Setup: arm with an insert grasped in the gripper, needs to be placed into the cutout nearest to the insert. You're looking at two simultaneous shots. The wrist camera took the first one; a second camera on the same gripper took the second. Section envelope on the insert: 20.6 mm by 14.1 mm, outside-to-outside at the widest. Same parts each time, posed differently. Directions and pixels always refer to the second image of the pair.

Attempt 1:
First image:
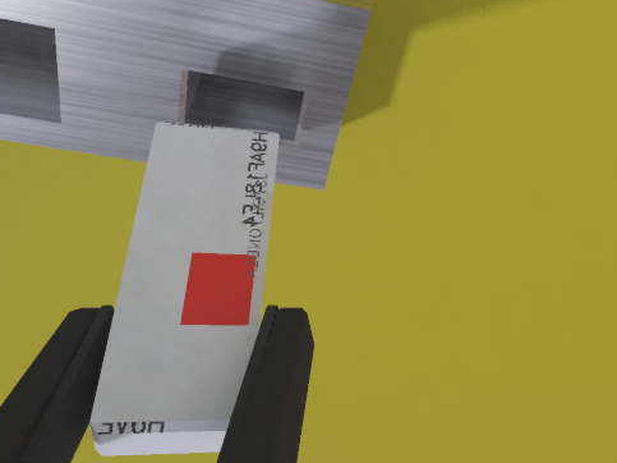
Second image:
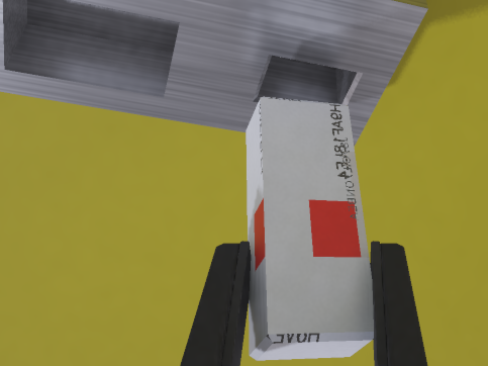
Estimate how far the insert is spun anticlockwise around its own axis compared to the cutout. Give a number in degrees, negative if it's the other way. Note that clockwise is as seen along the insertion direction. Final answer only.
0

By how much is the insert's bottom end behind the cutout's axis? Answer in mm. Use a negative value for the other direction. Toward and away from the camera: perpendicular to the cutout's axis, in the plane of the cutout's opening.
0

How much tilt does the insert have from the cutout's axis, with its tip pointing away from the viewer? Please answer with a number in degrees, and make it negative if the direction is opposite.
-9

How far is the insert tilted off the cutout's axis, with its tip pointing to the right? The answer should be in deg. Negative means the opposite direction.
-4
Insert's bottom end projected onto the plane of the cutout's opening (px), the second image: [296, 86]

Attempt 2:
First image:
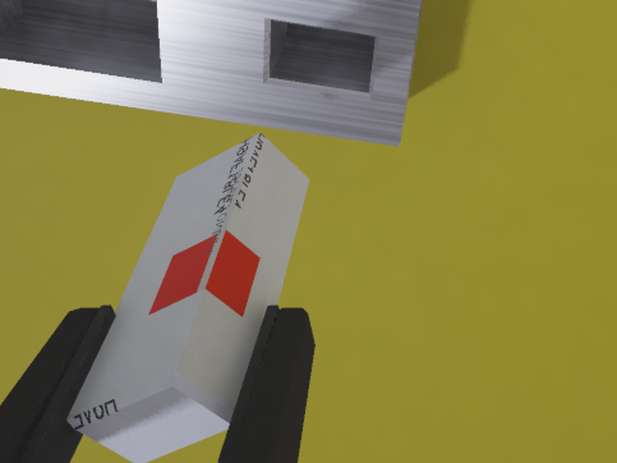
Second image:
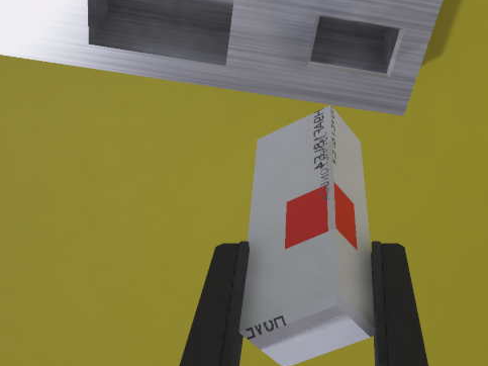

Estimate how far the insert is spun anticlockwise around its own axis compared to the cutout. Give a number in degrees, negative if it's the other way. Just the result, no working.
42

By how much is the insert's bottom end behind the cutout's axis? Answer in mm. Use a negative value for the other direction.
11

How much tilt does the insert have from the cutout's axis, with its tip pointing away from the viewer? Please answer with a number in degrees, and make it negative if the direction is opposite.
-1

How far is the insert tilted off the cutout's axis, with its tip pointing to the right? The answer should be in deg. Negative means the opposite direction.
-2
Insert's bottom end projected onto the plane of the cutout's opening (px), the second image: [312, 80]
